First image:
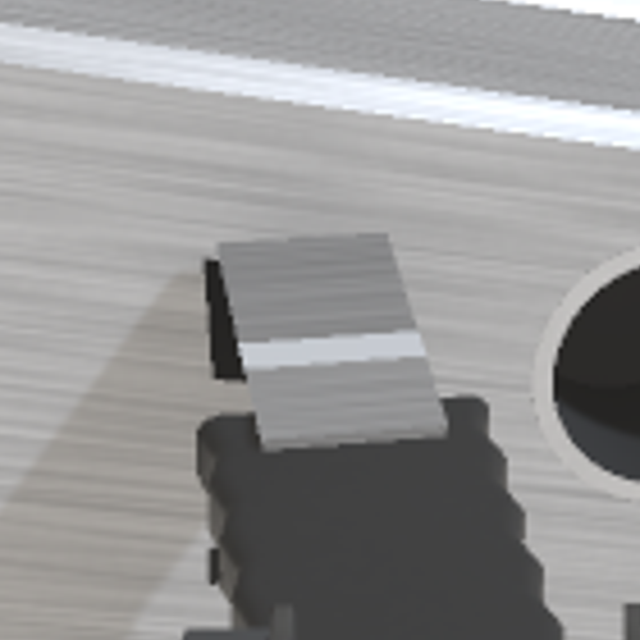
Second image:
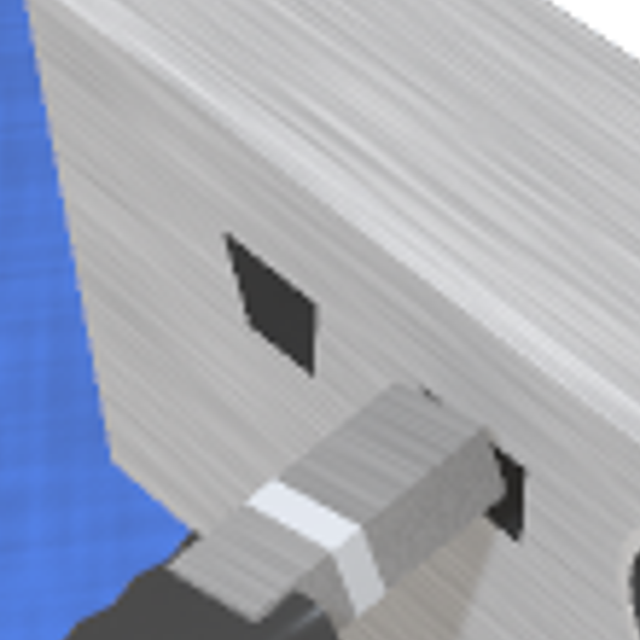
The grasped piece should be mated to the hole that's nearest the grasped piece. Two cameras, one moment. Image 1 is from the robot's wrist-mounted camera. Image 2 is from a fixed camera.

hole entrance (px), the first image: (290, 328)
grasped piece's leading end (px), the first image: (300, 281)
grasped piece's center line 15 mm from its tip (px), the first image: (345, 448)
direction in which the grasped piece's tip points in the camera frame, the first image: [-0.21, -0.62, 0.75]
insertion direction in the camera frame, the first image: [-0.19, -0.46, 0.87]
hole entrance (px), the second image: (478, 472)
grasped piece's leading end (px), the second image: (458, 438)
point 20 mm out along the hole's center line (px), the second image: (192, 626)
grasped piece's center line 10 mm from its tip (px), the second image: (329, 544)
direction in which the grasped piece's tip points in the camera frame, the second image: [0.72, -0.59, 0.37]
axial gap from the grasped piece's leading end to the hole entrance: 1 mm
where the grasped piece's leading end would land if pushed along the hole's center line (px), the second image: (473, 430)
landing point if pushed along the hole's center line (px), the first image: (298, 274)
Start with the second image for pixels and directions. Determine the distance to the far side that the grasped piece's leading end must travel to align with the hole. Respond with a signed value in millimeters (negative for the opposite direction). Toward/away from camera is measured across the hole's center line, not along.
+2
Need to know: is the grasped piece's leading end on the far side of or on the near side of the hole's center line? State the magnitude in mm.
2 mm to the near side
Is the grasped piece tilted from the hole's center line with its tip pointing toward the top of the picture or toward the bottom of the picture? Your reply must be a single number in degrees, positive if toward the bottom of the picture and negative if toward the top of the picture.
-11
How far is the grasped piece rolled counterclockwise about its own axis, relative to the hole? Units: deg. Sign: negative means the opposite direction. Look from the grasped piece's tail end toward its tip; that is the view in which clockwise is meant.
+11
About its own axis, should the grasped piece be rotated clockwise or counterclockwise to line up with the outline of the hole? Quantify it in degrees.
11° clockwise
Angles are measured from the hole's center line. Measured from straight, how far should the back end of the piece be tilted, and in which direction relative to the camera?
5°, toward the camera
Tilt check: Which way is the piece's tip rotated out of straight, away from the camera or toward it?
The tip is rotated 5° toward the camera.
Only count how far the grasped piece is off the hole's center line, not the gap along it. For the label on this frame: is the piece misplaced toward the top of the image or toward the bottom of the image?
Top
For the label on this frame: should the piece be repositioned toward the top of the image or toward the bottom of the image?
Bottom
